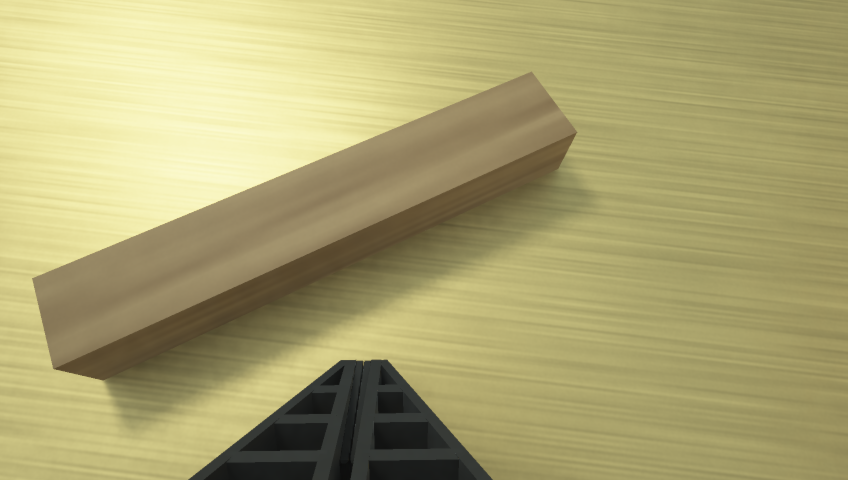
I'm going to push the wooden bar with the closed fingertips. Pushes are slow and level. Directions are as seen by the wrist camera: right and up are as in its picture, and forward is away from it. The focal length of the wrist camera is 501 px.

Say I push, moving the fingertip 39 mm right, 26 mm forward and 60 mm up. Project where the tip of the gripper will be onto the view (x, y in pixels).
[520, 123]

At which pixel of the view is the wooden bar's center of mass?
[331, 216]

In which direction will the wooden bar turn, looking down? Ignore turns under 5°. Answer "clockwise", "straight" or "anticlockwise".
anticlockwise
